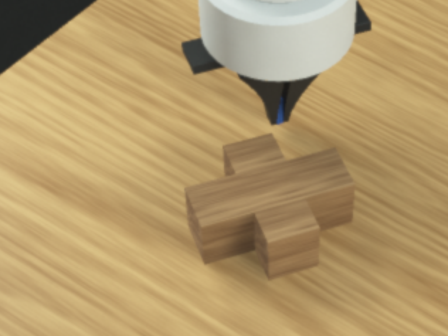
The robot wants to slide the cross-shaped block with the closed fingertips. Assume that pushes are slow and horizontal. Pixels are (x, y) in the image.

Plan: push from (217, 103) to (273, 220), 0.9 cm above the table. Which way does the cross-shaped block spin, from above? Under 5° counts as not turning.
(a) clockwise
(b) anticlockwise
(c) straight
c
